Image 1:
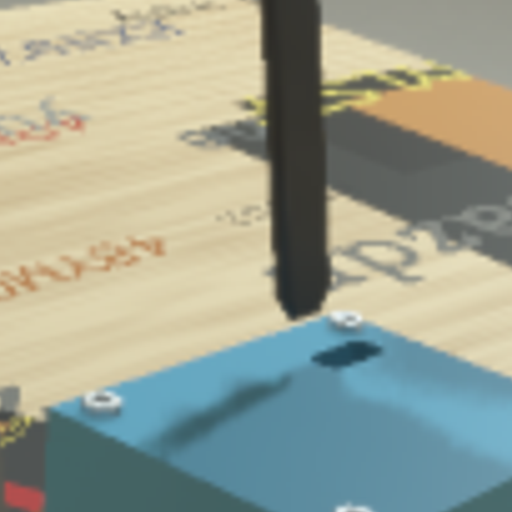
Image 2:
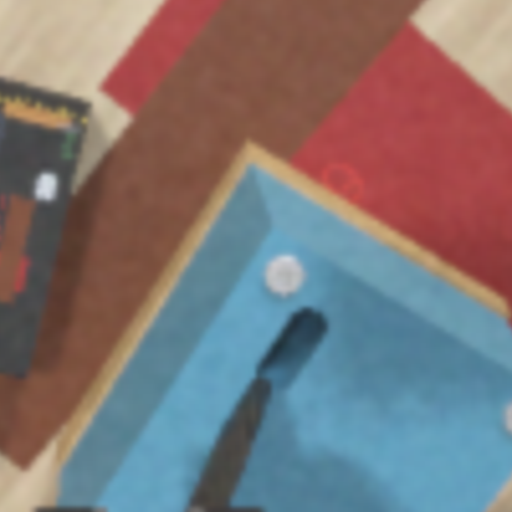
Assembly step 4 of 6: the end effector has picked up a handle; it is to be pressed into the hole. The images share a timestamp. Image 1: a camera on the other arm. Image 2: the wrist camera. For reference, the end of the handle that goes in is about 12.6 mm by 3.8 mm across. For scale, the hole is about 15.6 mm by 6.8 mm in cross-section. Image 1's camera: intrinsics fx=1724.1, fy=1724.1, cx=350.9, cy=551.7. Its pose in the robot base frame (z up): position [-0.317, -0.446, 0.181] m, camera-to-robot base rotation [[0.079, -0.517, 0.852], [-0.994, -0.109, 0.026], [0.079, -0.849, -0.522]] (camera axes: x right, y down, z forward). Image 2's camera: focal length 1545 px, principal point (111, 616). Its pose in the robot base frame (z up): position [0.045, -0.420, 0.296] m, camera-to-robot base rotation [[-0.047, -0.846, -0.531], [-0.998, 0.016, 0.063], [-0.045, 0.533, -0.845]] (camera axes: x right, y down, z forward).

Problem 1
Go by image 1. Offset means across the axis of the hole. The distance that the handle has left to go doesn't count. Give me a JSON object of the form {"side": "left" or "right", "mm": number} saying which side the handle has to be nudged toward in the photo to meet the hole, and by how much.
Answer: {"side": "right", "mm": 7.9}

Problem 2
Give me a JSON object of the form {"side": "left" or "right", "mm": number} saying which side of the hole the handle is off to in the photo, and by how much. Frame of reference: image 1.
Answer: {"side": "left", "mm": 7.9}

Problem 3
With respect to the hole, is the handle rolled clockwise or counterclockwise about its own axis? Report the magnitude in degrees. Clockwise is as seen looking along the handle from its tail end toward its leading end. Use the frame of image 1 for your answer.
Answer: 1.3° counterclockwise

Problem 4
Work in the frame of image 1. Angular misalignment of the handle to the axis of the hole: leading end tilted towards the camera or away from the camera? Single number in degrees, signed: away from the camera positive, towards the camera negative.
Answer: -6.6

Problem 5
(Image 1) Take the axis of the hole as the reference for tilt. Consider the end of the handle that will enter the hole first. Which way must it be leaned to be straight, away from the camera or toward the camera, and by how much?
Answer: Away from the camera, 6.6°

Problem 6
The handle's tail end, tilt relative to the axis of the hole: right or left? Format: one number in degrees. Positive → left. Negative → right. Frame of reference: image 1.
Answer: 9.6

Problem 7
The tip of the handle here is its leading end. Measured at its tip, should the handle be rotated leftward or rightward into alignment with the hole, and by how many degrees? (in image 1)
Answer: Leftward, 9.6°

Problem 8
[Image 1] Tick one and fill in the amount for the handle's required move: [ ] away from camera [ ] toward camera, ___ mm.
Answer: Away from camera, 5.9 mm

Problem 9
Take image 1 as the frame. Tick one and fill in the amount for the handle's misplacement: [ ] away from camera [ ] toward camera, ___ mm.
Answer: Toward camera, 5.9 mm
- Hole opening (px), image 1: (347, 354)
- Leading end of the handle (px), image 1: (304, 315)
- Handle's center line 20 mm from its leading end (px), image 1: (298, 191)
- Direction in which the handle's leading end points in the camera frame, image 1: [0.04, 0.93, 0.36]
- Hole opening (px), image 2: (291, 350)
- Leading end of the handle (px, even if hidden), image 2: (247, 405)
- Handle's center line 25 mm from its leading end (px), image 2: (231, 448)
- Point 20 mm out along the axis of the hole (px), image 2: (304, 392)
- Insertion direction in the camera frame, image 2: [0.00, -0.47, 0.88]
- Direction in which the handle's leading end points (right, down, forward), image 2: [0.18, -0.37, 0.91]
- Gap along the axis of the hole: 7.9 mm
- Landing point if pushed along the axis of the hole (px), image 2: (244, 388)
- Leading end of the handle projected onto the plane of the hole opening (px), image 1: (298, 360)

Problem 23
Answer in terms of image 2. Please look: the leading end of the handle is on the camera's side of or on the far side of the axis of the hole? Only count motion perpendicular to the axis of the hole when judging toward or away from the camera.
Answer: Far side

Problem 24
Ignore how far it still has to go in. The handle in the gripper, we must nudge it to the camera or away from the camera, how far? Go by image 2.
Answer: To the camera, 4.1 mm.

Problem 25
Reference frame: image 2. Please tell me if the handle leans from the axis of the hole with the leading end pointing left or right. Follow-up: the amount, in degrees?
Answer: 8.1° right
